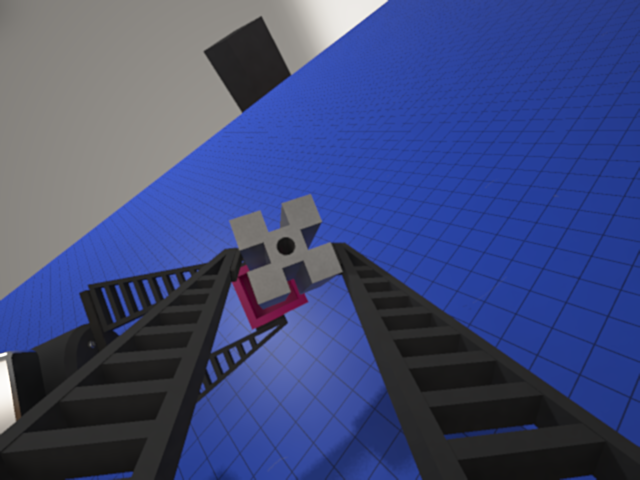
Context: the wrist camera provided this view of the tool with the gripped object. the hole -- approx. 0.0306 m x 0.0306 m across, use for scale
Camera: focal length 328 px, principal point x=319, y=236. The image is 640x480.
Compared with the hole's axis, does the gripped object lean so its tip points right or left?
left
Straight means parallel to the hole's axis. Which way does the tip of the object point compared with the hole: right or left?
Left
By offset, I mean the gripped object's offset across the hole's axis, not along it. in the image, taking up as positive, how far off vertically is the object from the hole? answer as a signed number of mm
+5 mm
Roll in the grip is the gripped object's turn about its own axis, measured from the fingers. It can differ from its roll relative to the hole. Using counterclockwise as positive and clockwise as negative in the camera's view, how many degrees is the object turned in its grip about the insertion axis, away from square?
+18°
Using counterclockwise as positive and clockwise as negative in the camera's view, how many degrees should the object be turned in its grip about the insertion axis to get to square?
-18°
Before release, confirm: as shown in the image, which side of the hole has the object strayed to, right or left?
Right
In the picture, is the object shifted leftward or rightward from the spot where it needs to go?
It's shifted rightward.
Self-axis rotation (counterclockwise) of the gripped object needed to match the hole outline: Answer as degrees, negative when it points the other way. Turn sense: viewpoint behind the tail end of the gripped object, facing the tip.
4
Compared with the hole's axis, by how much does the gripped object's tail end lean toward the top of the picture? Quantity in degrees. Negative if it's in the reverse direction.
1
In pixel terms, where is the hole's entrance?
x=268, y=287
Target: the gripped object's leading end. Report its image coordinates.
x=281, y=269
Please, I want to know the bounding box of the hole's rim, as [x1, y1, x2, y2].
[237, 257, 298, 319]
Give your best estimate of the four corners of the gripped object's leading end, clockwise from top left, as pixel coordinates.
x=242, y=251, x=299, y=232, x=320, y=286, x=263, y=309
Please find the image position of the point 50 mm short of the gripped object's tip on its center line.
x=285, y=248
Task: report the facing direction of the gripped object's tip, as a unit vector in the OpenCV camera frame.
[-0.14, 0.24, 0.96]
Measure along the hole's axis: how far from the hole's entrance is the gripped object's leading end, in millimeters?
Hard to tell from nearly end-on: probably 47 to 70 mm. A look from the side would help.
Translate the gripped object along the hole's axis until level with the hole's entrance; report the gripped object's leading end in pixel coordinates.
x=283, y=280
